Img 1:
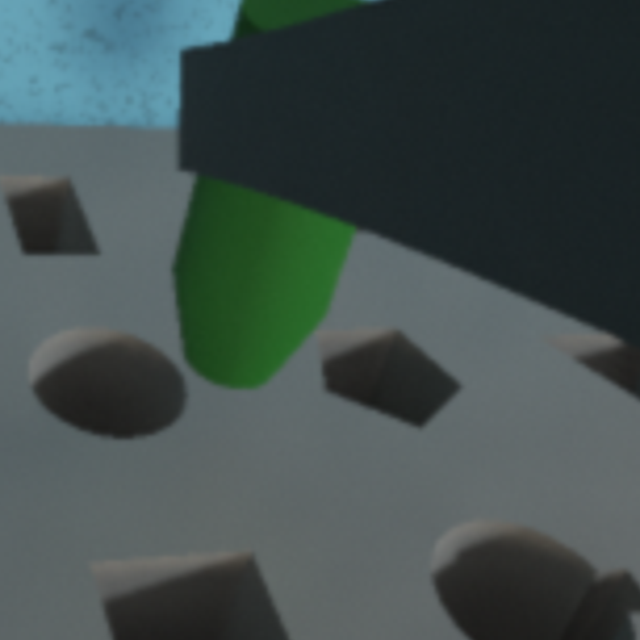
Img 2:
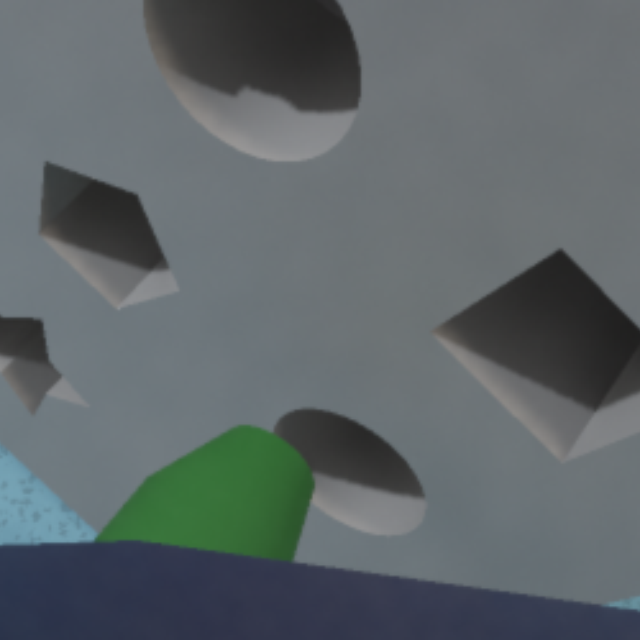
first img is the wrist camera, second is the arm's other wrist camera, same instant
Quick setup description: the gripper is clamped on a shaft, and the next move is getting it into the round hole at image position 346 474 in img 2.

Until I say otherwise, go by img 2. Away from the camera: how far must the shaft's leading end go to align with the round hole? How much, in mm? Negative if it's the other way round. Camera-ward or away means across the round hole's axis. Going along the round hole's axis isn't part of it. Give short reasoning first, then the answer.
Img 2: tip at (269, 464), round hole at (346, 474)
Img 1: tip at (228, 357), round hole at (108, 380)
Let g be the gap along the axis, d the offset away from img 2's camera, and s the offset to the right in img 2
s ≈ -9.1 mm
In img 2 it looks 4.7 mm out along the axis: 0.85 g + 0.53 d + 0.02 s = 4.7
In img 1 it looks 16.0 mm across the axis (right is positive): -0.6 d - 0.8 s = 16.0
Solving: g = 14.8 mm, d = -14.5 mm
Answer: 14.5

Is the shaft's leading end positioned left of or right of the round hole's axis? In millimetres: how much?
Left, 9.1 mm

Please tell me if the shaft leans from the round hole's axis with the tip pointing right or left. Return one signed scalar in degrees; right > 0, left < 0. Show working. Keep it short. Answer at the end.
Tip at (269, 464)
10 mm back along its center line: (226, 518)
If it were straight, that would be at (226, 518)
The difference has a component of 0.0 px left
At about 7.99 px/mm, that's 0.0 / 7.99 = 0.0 mm
Its back end leans asin(0.0 / 10) = 0° that way
Answer: 0
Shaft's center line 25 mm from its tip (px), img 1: (271, 213)
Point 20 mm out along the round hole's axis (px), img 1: (132, 277)
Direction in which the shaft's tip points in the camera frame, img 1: [-0.16, 0.85, 0.50]
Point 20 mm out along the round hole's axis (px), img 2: (271, 573)
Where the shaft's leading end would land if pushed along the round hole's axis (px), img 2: (329, 387)
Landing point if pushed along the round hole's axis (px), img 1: (205, 433)

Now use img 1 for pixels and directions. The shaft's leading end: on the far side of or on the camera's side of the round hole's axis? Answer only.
Camera's side
